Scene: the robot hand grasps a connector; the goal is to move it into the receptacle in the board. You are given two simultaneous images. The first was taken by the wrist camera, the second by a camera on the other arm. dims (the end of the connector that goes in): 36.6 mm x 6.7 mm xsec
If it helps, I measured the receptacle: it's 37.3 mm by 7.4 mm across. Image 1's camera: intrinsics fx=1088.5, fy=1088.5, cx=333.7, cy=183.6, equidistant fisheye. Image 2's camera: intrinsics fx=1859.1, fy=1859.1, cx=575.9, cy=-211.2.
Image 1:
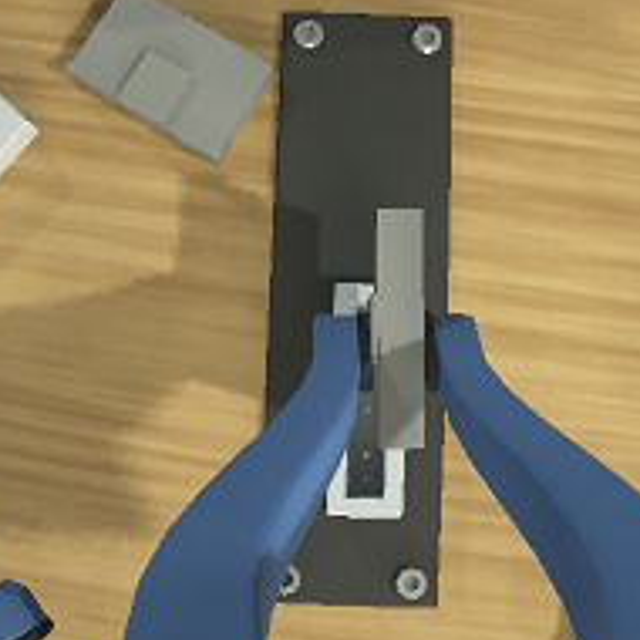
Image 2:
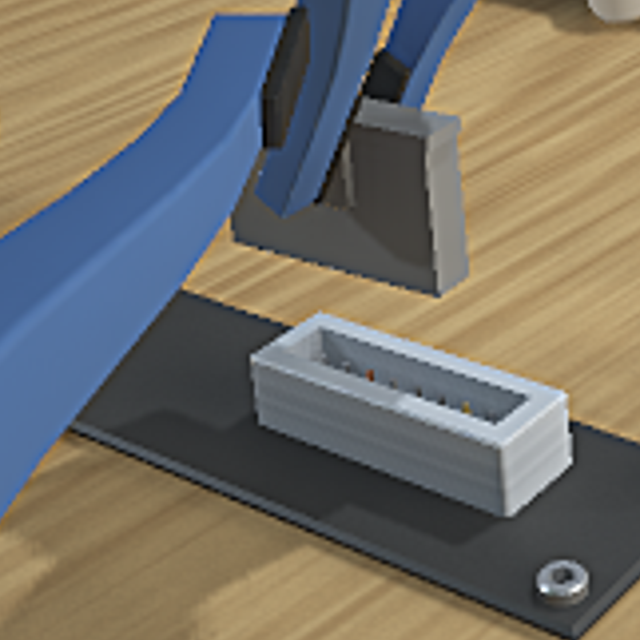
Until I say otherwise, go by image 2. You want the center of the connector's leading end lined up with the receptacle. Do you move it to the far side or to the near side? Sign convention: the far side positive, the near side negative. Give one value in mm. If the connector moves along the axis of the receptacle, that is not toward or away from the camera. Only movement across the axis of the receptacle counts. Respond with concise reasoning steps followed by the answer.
Leading end at (348, 260), receptacle at (403, 373)
Gap along the axis ≈ 11.9 mm
Pushed straight in, it lands at (356, 339)
Its miss has a component of 40.3 px to the far side
Scale that way ≈ 3.74 px/mm
Offset = 40.3 / 3.74 = 10.8 mm
Answer: -10.8
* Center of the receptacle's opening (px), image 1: (368, 400)
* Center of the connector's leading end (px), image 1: (393, 335)
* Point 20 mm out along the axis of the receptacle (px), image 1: (372, 400)
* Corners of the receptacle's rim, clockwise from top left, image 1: (352, 301), (391, 302), (384, 499), (345, 498)
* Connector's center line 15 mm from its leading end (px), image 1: (398, 330)
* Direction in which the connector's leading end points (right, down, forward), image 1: [0.00, 0.19, 0.98]
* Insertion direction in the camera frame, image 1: [0.00, 0.19, 0.98]
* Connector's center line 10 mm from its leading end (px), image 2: (340, 192)
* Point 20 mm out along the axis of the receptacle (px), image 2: (389, 234)
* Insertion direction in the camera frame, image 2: [0.07, 0.97, 0.22]
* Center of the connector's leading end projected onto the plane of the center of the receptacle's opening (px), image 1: (389, 339)
